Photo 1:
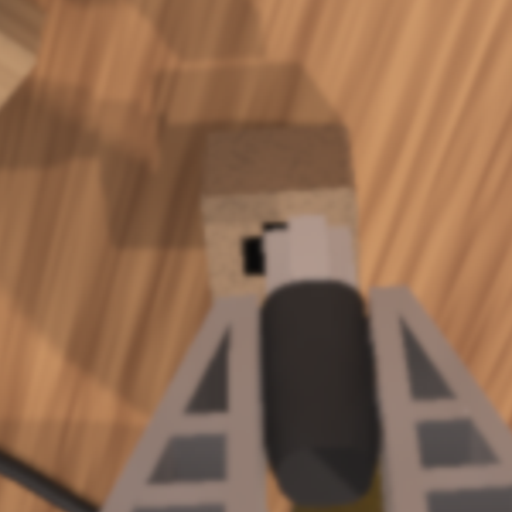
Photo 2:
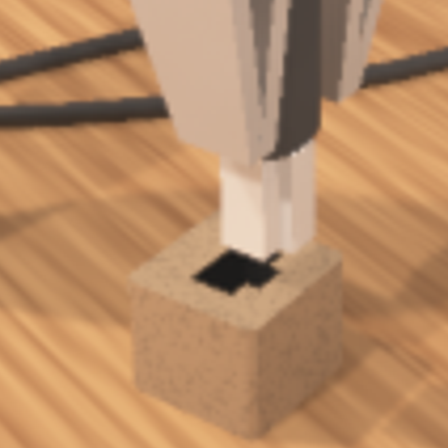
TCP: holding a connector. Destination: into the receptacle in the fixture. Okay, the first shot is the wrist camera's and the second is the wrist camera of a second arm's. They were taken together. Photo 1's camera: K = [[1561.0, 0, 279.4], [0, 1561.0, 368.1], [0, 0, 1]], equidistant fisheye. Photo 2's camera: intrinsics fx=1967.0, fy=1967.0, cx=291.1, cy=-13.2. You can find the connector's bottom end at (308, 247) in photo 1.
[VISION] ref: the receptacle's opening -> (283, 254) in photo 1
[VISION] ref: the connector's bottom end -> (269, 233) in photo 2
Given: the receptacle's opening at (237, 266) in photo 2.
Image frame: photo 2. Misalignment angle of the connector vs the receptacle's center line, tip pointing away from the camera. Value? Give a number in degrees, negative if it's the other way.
0
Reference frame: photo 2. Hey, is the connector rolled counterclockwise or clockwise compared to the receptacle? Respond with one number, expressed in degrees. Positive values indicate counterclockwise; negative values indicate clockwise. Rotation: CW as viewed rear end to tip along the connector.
0
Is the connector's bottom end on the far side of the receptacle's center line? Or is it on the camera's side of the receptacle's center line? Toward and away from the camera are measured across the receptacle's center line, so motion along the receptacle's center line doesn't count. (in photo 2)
Camera's side
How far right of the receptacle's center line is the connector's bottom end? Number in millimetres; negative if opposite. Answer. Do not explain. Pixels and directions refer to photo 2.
+4.4
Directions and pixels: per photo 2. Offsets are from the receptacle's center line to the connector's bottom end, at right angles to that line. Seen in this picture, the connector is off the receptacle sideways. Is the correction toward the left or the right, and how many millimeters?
Toward the left, 4.4 mm
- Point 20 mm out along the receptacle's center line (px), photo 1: (286, 339)
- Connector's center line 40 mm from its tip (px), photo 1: (322, 442)
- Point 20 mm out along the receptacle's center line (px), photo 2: (235, 140)
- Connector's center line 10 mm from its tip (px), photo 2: (268, 167)
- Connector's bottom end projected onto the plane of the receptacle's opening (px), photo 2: (270, 299)
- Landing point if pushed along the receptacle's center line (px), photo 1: (305, 206)
